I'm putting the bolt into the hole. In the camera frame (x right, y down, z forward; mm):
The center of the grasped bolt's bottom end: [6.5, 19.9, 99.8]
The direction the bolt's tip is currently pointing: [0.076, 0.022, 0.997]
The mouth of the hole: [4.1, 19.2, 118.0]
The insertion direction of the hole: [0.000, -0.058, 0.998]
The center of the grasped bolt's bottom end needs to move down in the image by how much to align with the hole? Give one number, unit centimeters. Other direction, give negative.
0.0
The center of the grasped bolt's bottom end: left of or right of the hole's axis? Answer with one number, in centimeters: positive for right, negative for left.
0.2
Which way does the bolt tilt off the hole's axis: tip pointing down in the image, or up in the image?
down
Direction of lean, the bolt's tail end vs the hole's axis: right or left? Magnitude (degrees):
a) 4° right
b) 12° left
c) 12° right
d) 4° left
d
